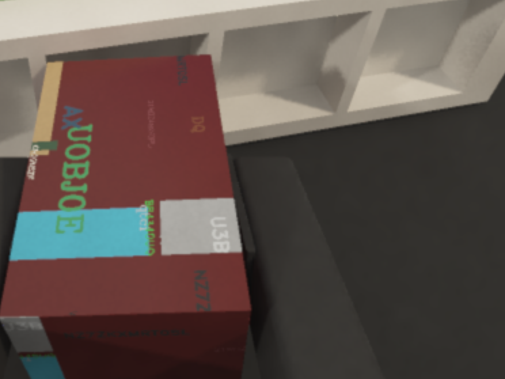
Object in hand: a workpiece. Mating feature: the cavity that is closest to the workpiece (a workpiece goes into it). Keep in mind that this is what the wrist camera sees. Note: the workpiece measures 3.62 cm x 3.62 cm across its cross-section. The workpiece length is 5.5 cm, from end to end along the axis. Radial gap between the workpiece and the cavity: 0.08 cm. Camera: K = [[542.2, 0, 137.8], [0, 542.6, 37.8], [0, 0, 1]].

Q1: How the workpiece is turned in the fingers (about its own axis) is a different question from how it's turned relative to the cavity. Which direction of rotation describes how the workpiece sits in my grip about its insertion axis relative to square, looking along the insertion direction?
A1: Counterclockwise

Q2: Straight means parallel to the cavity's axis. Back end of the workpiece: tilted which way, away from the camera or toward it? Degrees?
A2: Toward the camera, 3.1°

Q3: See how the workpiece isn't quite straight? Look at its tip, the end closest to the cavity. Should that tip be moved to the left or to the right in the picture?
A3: Left

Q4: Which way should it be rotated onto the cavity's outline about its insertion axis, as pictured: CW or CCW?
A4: CW

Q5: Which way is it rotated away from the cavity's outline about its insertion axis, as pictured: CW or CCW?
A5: CCW

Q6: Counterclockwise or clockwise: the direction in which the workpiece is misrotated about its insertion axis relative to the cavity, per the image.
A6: counterclockwise
